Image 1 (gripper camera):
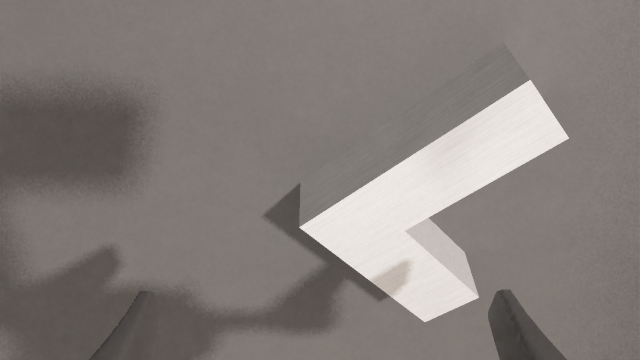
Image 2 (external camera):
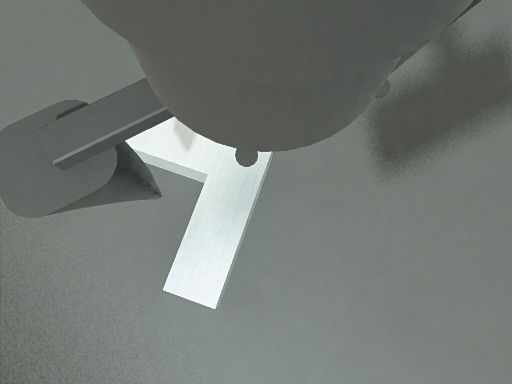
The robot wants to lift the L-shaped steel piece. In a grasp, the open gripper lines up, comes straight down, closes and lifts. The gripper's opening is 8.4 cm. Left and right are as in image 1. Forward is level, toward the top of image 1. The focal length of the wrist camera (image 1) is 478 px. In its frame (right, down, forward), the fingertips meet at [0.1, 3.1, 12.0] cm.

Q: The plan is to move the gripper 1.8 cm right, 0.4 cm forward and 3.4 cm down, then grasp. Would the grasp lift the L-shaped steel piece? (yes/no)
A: yes

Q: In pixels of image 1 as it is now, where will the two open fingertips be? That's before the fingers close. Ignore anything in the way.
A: [244, 197] and [522, 197]
